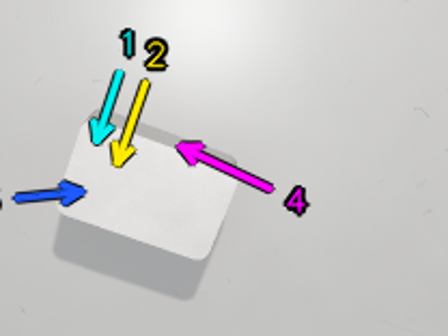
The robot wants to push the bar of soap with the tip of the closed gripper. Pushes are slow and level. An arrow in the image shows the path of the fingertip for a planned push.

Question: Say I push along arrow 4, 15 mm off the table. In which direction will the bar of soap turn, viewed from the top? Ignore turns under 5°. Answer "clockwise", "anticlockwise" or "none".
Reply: anticlockwise
